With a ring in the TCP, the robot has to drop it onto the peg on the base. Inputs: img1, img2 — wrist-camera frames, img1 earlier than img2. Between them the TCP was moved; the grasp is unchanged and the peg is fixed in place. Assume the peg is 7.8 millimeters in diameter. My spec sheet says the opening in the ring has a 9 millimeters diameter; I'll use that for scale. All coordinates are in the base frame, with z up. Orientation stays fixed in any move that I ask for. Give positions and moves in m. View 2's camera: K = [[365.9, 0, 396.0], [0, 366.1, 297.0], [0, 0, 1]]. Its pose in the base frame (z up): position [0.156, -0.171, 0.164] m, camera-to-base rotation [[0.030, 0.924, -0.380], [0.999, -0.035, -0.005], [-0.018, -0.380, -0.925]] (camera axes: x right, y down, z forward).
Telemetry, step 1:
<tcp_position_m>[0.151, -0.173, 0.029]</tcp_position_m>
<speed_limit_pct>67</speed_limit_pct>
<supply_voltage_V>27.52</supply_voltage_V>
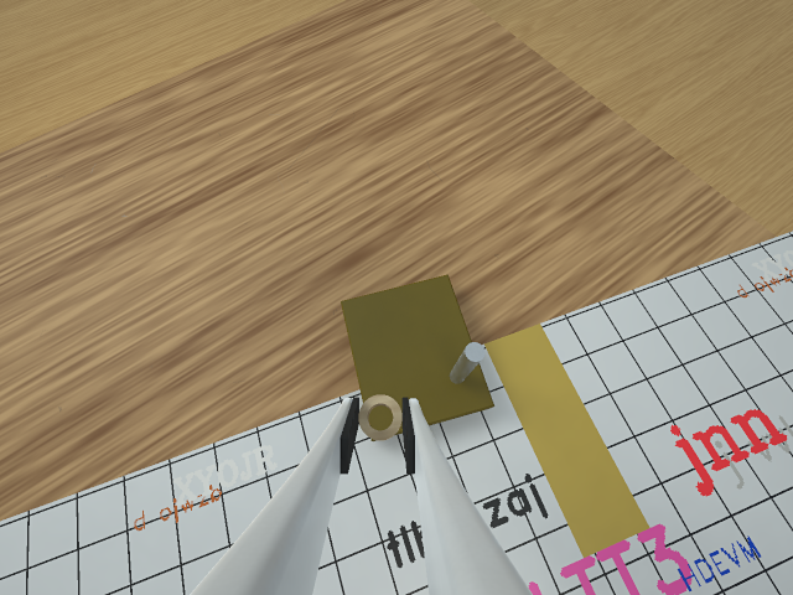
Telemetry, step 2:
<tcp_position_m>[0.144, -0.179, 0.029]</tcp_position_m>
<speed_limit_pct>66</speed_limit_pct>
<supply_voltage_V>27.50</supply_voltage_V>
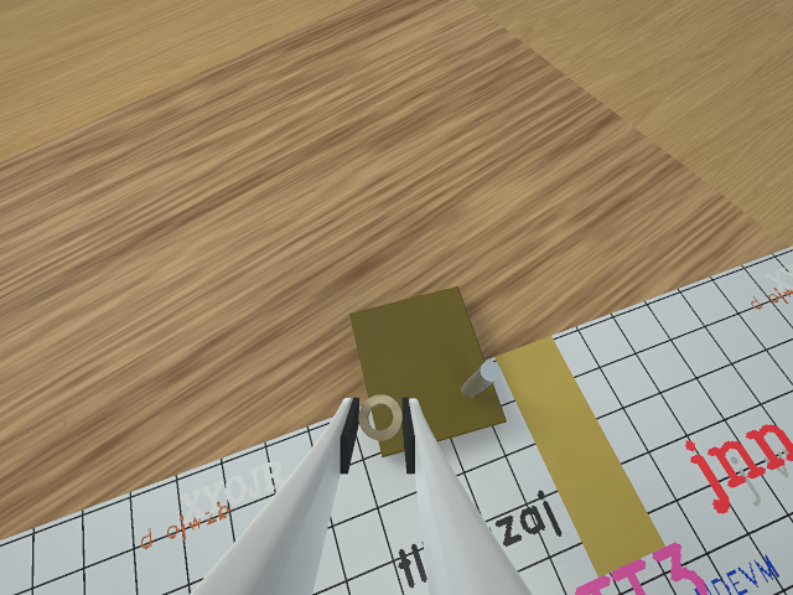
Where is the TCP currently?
[0.144, -0.179, 0.029]

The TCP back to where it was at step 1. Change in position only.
[0.007, 0.006, 0.000]

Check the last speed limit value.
66%
